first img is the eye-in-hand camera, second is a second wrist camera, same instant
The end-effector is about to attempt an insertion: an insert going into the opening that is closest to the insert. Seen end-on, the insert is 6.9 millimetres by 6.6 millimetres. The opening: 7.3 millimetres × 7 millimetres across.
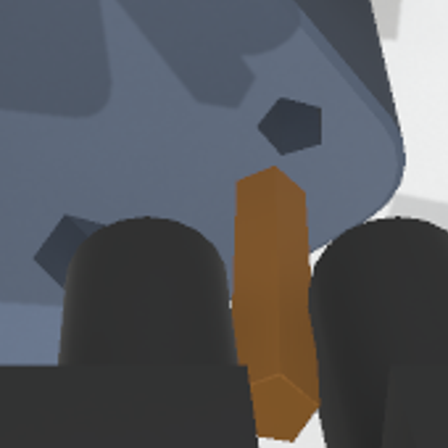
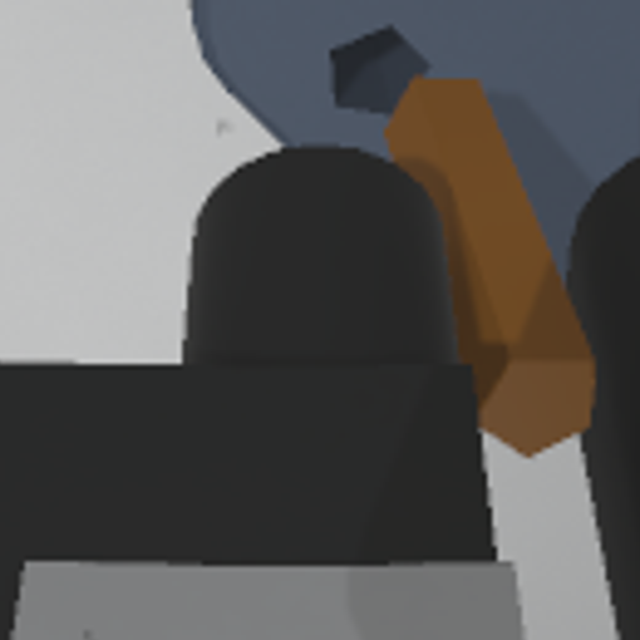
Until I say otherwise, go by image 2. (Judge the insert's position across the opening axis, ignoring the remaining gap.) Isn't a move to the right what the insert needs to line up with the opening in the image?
No

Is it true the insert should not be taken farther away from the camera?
No
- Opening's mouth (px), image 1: (291,126)
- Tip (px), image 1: (268,195)
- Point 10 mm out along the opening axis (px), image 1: (294,176)
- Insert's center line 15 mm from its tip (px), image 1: (270,290)
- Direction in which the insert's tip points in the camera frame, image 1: [0.11, -0.40, 0.91]
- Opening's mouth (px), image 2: (376,73)
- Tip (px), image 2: (438,117)
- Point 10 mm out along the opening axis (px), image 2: (399,146)
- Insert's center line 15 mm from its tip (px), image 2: (485,248)
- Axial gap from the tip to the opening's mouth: 10.3 mm
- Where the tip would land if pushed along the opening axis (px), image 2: (412,44)
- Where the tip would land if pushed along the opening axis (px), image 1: (268,142)
